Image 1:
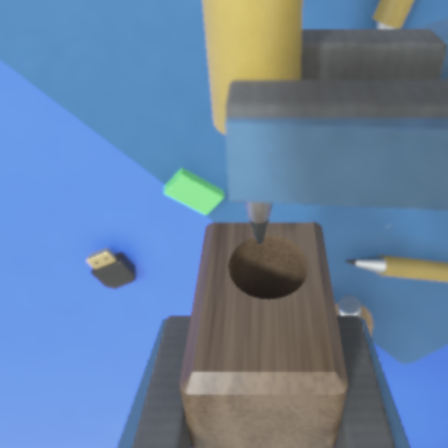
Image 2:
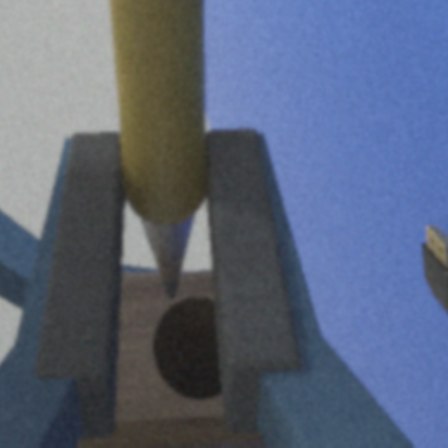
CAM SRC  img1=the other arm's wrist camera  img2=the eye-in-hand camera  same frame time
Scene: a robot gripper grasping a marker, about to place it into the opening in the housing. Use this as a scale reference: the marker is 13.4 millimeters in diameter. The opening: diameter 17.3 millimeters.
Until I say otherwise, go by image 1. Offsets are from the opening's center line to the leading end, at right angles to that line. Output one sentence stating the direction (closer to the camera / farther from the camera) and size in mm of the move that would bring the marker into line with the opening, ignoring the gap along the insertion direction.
Move it 5 mm farther from the camera.
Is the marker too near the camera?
Yes
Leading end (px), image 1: (259,241)
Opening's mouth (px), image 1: (268,264)
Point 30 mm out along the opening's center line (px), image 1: (269,150)
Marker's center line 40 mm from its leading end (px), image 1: (254,41)
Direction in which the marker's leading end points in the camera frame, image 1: [0.02, 0.85, 0.53]
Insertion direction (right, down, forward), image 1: [0.00, 0.85, 0.52]
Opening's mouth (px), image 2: (198,344)
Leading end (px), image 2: (171,295)
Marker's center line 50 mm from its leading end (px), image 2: (160,81)
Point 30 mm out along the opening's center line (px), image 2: (197,238)
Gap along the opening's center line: 12 mm
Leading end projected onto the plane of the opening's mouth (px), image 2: (173,335)
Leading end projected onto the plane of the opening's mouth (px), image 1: (260,283)
